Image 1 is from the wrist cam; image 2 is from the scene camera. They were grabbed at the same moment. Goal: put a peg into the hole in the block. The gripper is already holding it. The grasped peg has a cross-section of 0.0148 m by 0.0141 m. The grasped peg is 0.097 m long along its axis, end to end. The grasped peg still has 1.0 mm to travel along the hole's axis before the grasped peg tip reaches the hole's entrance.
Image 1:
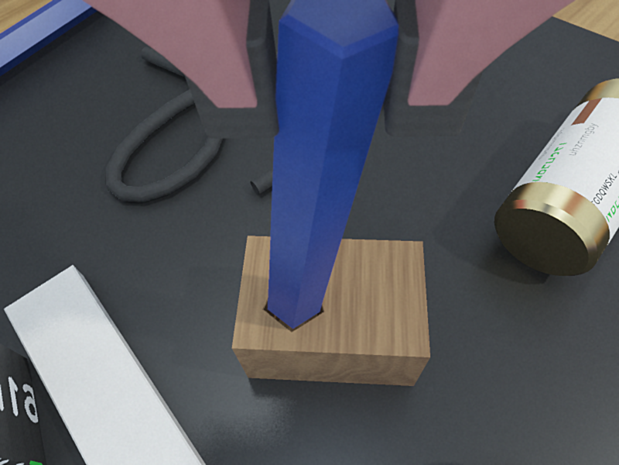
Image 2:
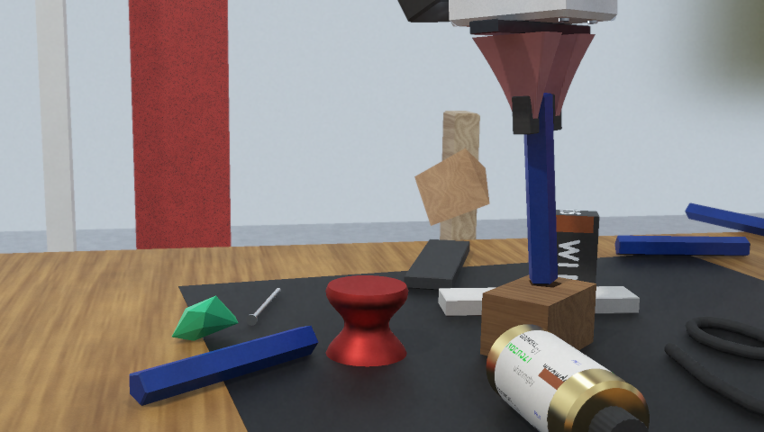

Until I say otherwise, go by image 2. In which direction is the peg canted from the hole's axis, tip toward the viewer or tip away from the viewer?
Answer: away
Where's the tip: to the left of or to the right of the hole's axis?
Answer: left
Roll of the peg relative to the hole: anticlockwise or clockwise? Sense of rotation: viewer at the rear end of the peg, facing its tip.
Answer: anticlockwise
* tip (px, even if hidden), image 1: (293, 303)
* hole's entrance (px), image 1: (294, 301)
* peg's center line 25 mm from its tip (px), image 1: (299, 266)
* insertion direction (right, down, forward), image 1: [0.04, 0.51, 0.86]
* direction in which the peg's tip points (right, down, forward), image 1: [-0.09, 0.49, 0.87]
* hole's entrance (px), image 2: (544, 283)
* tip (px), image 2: (542, 280)
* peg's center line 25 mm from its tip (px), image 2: (541, 234)
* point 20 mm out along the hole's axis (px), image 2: (546, 245)
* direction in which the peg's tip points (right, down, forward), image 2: [0.08, 0.96, 0.26]
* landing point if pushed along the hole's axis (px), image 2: (542, 282)
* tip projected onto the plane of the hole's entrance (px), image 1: (294, 304)
